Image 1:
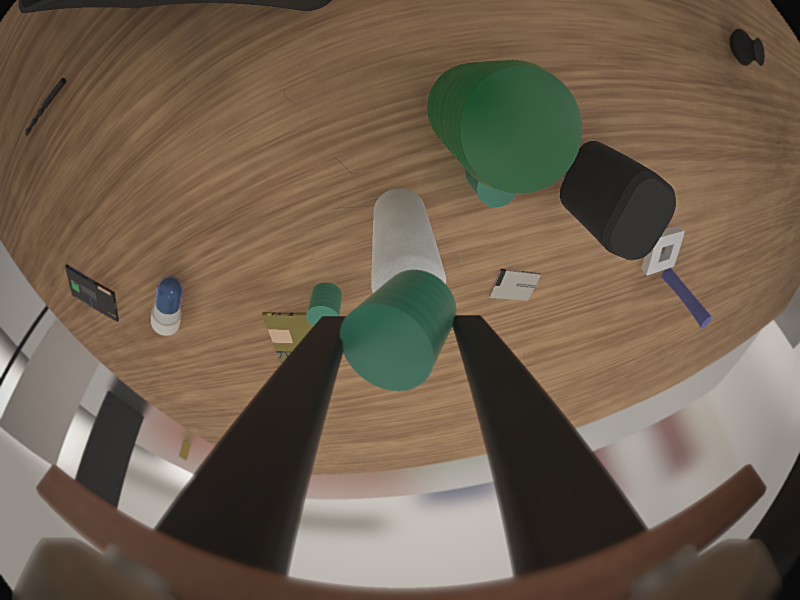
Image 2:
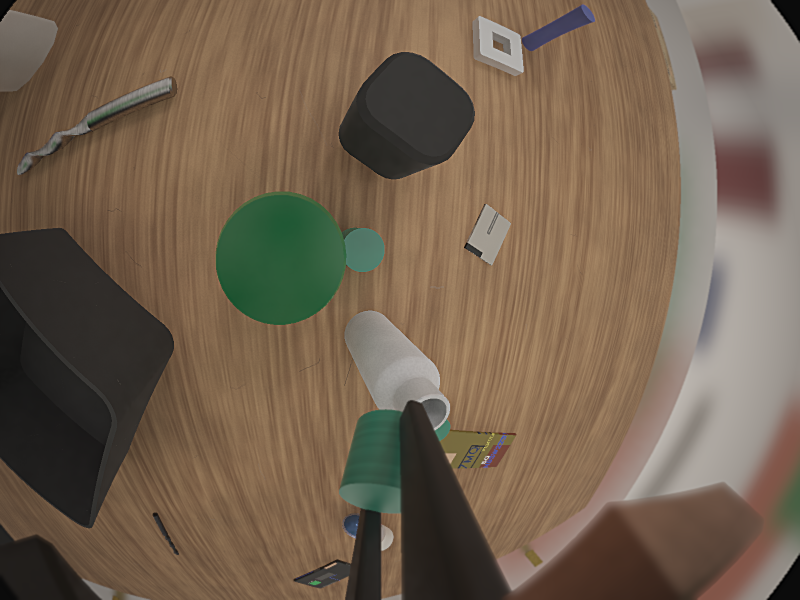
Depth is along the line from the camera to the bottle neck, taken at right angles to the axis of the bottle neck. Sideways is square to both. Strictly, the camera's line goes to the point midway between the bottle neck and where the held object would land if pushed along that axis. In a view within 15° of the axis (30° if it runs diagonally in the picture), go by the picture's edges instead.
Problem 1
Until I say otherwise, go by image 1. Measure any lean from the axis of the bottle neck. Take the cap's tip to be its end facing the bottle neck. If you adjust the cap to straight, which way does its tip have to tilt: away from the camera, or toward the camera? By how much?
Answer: Toward the camera, 22 degrees
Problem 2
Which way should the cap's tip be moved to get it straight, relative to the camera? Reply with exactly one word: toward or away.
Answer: toward
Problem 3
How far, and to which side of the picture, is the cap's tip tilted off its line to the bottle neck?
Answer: 21° to the right
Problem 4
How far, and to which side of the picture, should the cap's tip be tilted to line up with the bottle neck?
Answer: 21° to the left
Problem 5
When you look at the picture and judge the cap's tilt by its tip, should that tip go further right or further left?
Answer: The tip should go further left.
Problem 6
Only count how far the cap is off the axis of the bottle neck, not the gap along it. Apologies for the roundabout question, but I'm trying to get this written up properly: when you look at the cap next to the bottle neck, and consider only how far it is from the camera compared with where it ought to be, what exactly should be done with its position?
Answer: Move it farther from the camera
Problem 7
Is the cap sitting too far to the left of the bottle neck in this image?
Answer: No
